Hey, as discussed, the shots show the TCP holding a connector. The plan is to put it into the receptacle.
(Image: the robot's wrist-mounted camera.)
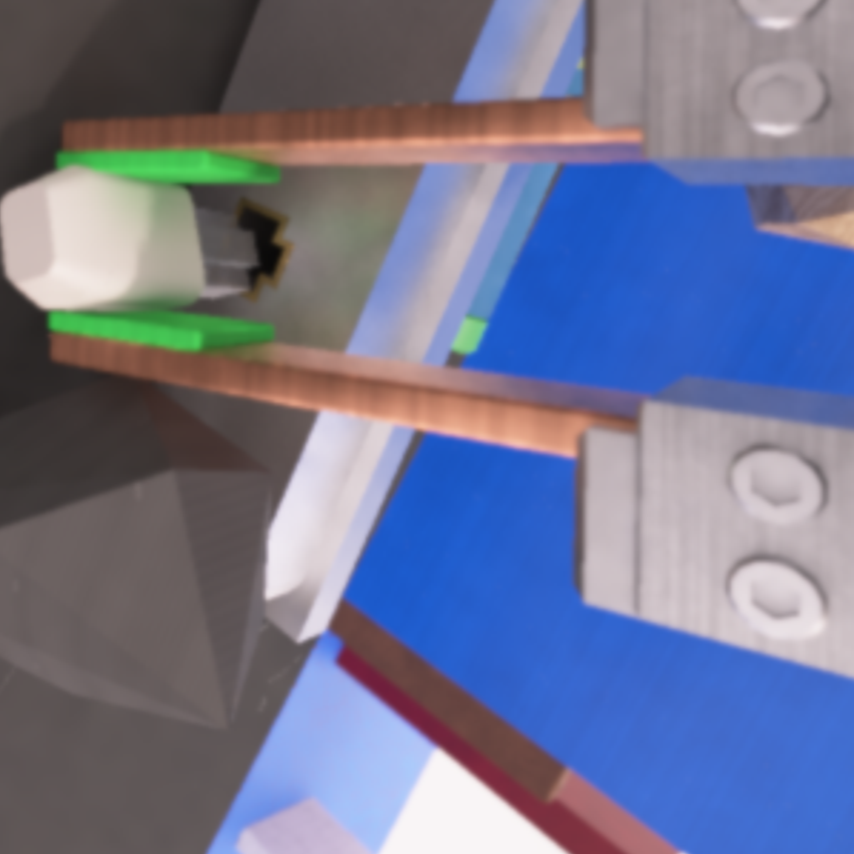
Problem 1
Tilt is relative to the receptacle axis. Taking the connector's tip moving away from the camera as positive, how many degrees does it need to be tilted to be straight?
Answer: 2°
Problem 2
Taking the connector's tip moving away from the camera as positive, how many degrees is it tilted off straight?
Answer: -2°
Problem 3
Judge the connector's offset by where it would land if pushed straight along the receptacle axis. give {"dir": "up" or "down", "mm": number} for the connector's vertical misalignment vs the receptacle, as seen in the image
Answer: {"dir": "down", "mm": 1.5}
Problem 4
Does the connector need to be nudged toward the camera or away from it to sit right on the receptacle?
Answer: Toward it
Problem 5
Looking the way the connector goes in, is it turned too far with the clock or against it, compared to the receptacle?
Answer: Against it
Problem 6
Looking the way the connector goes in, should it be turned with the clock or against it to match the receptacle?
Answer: With it
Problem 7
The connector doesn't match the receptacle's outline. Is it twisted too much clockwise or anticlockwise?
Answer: anticlockwise
